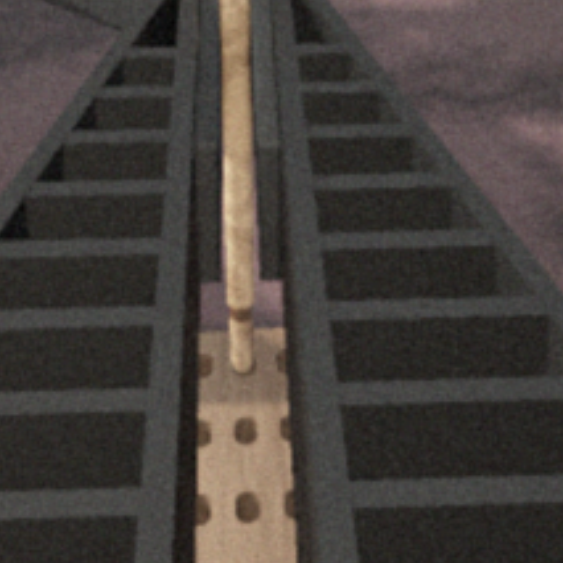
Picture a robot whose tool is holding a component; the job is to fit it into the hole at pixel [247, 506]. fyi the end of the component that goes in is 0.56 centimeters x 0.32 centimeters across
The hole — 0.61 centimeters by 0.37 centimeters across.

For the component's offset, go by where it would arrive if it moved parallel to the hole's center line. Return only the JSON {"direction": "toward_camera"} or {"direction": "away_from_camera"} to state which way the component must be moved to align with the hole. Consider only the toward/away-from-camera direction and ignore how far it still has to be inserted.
{"direction": "toward_camera"}
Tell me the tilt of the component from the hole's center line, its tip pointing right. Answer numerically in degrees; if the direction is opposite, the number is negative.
-2
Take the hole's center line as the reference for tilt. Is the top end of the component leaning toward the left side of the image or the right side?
Right side
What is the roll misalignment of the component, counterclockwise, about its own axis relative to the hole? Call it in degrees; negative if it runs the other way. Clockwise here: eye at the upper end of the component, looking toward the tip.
0
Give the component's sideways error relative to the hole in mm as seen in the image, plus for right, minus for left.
+1 mm
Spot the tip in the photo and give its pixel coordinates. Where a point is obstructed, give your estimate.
[242, 364]
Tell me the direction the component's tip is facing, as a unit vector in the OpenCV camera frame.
[0.01, 0.91, 0.40]
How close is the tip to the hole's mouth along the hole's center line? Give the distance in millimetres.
19 mm
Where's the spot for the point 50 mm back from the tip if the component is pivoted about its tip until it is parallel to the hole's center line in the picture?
[222, 67]
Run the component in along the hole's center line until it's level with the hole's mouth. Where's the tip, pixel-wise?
[249, 463]
